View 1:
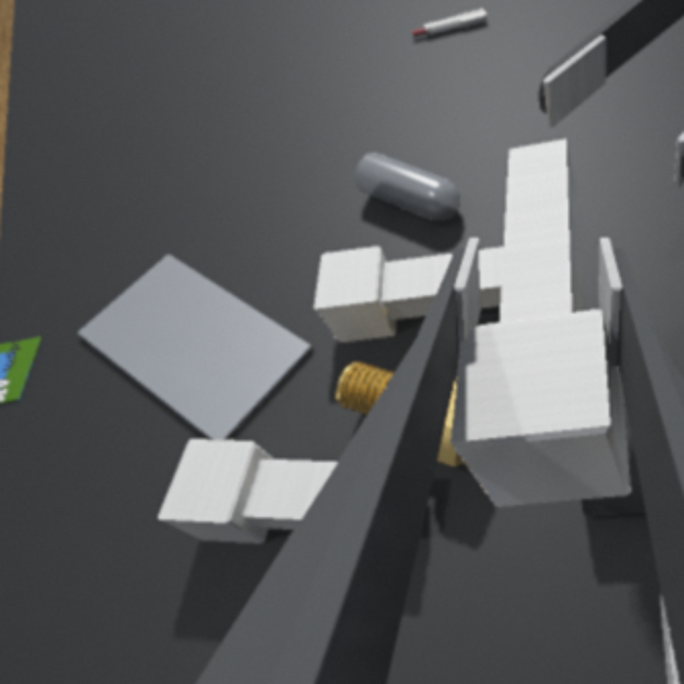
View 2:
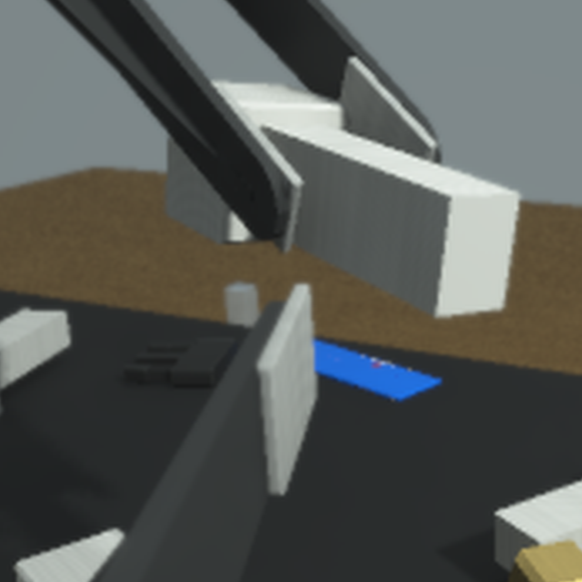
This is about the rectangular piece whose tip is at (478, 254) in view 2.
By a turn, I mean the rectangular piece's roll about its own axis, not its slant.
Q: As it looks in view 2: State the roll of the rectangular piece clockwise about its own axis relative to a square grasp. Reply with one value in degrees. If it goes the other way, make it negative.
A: 13
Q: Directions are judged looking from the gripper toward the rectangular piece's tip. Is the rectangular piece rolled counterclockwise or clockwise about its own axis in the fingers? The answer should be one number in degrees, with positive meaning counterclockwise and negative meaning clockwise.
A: 13
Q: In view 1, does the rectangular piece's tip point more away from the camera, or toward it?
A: Away
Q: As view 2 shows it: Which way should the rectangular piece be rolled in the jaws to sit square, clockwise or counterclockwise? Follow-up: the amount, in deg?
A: 13 deg counterclockwise
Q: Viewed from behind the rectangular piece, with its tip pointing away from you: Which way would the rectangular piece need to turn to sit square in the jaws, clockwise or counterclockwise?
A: Clockwise
